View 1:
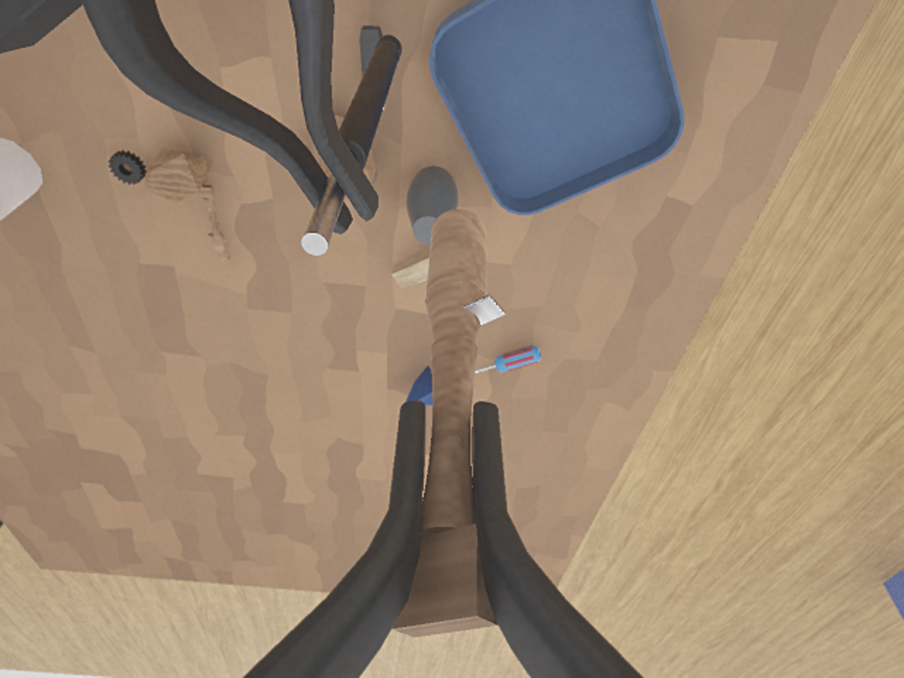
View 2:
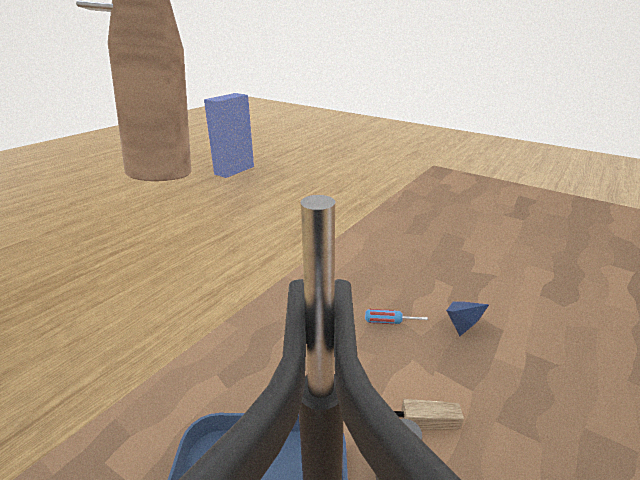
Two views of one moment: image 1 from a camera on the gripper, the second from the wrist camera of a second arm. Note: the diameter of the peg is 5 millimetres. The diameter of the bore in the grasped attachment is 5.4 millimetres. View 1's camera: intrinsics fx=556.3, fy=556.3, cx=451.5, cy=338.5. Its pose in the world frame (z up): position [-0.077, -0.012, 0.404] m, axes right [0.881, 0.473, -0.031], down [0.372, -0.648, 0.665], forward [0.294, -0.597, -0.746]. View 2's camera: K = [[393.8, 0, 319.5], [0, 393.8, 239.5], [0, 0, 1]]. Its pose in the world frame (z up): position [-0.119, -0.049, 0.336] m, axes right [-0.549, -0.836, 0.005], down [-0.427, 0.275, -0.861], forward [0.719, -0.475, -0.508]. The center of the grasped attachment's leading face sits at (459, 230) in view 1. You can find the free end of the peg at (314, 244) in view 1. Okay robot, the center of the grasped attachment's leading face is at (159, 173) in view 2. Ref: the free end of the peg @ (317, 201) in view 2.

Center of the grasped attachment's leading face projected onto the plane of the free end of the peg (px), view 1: (459, 228)
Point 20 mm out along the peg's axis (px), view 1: (290, 308)
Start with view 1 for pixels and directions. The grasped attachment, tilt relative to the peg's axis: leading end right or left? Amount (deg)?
Left, 1.1°
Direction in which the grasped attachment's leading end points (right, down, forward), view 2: [-0.07, 0.91, 0.40]
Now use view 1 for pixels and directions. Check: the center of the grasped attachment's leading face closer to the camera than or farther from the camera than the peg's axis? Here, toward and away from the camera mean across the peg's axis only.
Closer
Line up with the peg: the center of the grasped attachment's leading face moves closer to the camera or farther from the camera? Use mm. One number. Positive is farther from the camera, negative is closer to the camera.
10.5
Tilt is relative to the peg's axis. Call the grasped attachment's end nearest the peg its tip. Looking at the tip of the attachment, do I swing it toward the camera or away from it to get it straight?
Away
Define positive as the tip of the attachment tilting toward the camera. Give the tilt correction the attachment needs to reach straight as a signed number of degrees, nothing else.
-8.1
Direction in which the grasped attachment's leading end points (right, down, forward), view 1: [0.03, -0.76, 0.65]
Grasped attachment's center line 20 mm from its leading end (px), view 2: (146, 37)
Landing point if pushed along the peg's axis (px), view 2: (160, 177)
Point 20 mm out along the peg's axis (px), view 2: (315, 47)
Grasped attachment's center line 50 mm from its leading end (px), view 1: (449, 476)
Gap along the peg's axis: 0.8 mm
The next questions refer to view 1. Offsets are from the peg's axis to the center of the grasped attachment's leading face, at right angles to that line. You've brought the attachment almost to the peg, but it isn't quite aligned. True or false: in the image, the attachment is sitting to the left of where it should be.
False
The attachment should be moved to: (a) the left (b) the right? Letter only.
a
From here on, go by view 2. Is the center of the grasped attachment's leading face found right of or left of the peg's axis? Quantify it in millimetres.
Left, 23.2 mm
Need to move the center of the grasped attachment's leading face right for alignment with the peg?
Yes
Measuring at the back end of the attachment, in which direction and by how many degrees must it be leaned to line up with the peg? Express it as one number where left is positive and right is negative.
+6.1°
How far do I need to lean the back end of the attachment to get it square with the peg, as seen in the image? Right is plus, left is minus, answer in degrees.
-6.1°
